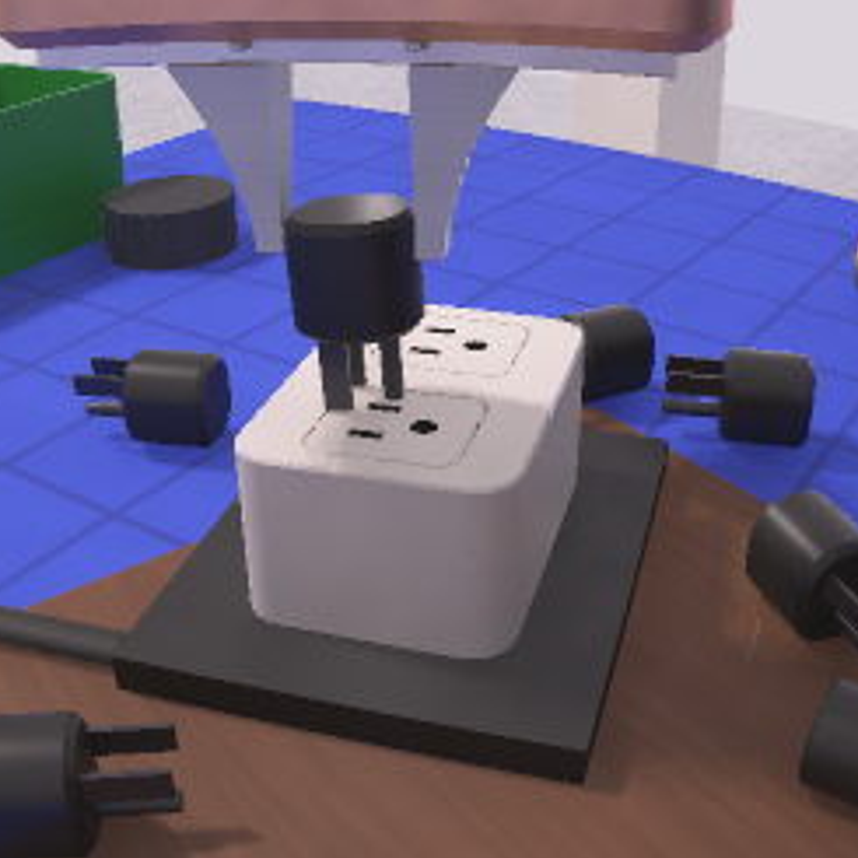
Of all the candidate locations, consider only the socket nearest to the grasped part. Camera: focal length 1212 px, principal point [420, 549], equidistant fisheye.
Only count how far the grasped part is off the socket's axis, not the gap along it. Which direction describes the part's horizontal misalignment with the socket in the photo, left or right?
Left
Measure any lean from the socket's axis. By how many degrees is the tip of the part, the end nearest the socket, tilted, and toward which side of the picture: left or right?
4° to the right
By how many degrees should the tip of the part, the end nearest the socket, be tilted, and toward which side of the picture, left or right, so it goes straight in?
4° to the left
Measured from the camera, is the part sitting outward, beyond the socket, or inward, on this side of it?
Outward
